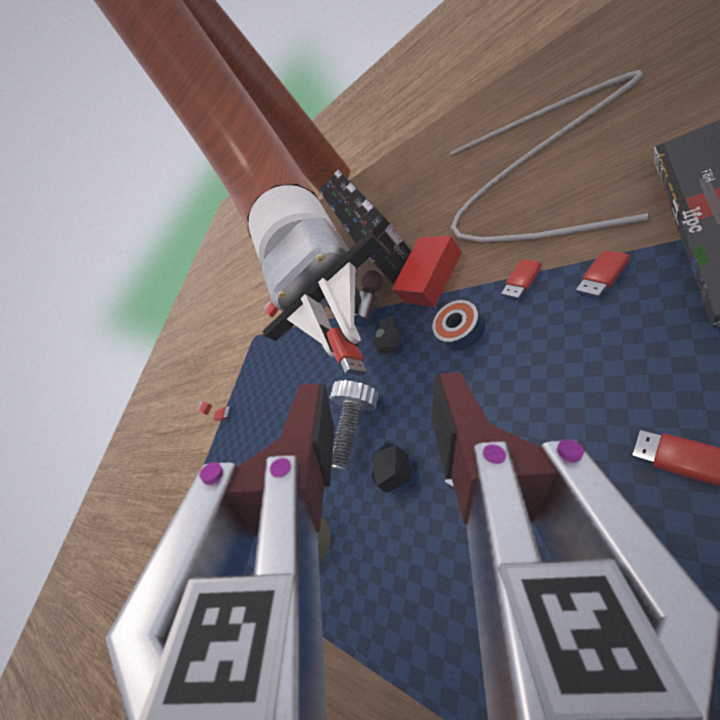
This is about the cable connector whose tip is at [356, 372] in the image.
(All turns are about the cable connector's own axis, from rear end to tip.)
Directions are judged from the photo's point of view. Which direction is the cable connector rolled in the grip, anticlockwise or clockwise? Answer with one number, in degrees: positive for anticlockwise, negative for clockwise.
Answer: 14
